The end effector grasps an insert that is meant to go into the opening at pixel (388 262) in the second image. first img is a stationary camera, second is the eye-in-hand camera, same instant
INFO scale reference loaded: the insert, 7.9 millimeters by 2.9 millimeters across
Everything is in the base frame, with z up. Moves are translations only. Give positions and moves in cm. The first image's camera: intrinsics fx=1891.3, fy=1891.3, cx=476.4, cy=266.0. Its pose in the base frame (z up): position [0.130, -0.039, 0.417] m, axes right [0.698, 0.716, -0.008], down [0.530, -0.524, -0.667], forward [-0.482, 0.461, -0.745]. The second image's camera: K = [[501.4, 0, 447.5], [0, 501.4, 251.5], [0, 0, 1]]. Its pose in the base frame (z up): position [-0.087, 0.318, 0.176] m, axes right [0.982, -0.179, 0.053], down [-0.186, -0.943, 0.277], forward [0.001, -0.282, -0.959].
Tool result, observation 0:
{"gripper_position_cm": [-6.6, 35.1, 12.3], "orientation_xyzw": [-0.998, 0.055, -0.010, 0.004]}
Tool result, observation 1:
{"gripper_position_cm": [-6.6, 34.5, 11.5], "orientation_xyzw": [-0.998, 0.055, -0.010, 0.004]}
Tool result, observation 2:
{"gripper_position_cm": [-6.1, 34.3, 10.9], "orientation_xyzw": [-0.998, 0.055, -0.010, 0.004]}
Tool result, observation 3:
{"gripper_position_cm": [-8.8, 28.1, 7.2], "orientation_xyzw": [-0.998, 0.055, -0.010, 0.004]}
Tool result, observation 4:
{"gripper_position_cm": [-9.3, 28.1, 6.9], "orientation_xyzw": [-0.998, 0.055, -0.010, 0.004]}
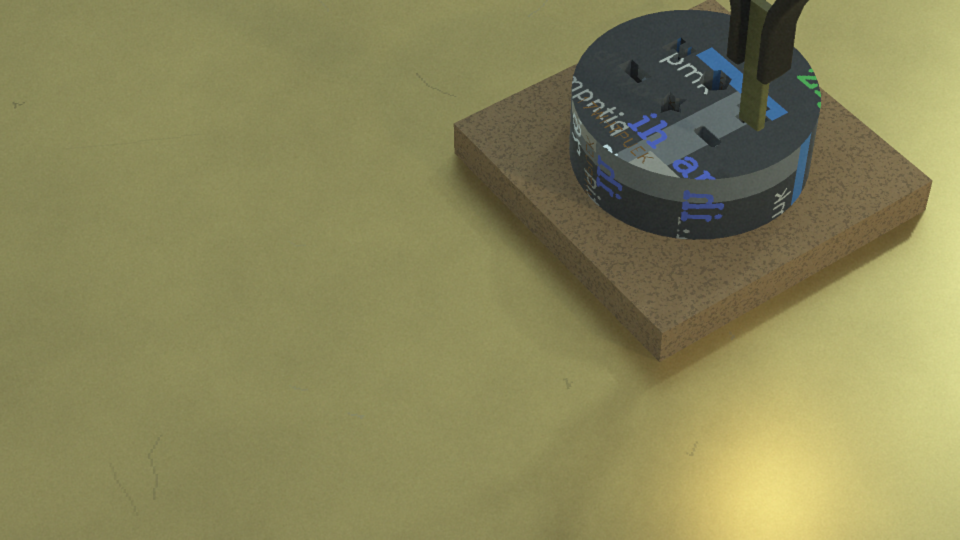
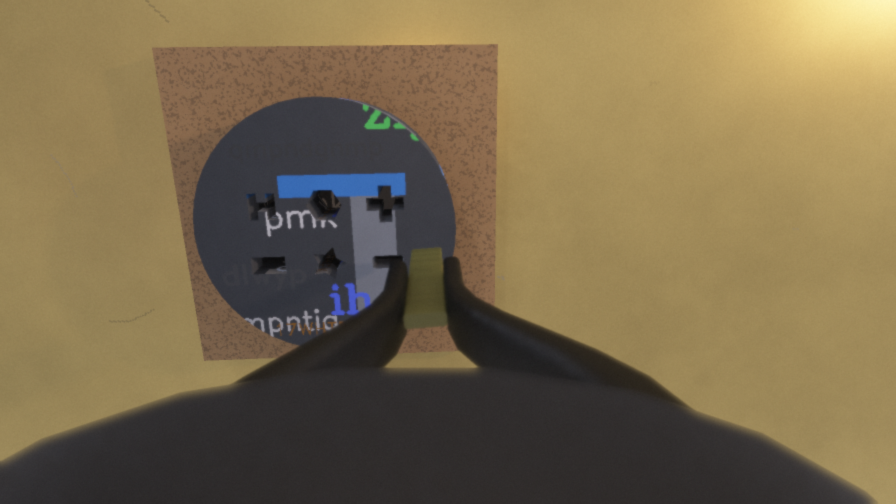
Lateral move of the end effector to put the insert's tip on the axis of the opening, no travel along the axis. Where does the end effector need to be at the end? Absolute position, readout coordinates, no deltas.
[-10.5, 27.7, 6.9]

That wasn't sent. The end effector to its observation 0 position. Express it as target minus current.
[2.7, 7.0, 5.4]
